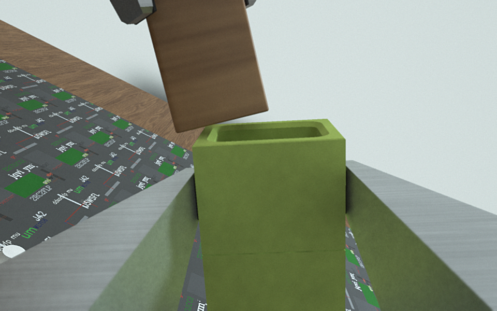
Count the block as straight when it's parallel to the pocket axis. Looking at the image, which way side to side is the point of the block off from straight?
Right
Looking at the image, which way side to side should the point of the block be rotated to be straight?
Left
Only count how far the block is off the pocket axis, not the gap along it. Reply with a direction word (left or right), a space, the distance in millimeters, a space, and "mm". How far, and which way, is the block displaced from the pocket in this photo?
left 18 mm
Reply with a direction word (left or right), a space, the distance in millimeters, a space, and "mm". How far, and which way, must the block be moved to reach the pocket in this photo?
right 18 mm
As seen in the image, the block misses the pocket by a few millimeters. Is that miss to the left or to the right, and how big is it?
To the left, 18 mm
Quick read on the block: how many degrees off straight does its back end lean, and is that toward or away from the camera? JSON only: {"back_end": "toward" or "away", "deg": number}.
{"back_end": "away", "deg": 7}
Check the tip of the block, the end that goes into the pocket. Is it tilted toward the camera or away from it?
Toward the camera
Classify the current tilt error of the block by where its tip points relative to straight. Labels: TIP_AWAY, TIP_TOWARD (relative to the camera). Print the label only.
TIP_TOWARD
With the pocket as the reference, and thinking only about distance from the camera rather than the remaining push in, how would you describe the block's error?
Further from the camera than the target
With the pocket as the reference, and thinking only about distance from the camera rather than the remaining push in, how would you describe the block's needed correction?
Closer to the camera
